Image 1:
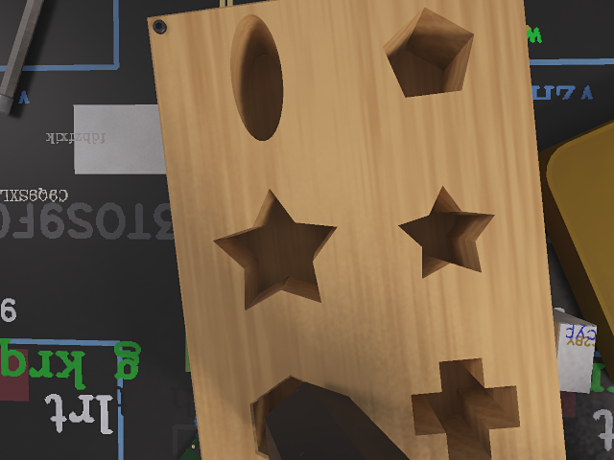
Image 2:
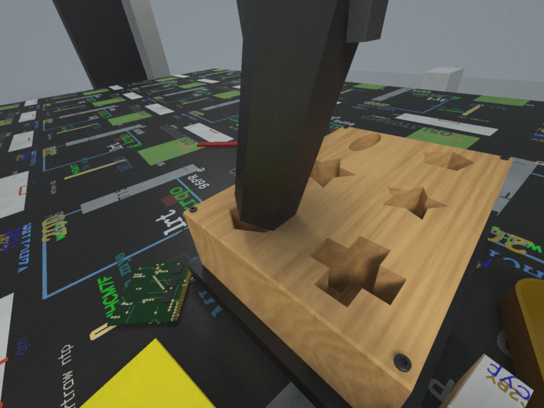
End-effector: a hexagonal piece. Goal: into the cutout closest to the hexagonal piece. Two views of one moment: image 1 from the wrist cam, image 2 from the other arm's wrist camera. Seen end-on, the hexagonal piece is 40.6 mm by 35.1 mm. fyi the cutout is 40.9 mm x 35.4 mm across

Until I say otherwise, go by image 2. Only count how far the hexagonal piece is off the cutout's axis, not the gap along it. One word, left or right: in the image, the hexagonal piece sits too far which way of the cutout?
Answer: right
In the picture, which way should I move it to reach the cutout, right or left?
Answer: left
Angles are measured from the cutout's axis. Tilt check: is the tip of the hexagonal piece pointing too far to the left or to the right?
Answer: left
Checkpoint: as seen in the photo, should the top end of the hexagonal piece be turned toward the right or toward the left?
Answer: left
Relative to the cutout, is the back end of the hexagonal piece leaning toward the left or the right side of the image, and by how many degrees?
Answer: Toward the right side, 11 degrees
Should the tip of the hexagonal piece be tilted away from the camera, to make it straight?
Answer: No
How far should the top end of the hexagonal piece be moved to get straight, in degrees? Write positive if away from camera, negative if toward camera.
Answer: +15°
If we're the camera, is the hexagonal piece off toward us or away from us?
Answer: toward us
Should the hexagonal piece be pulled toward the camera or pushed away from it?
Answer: pushed
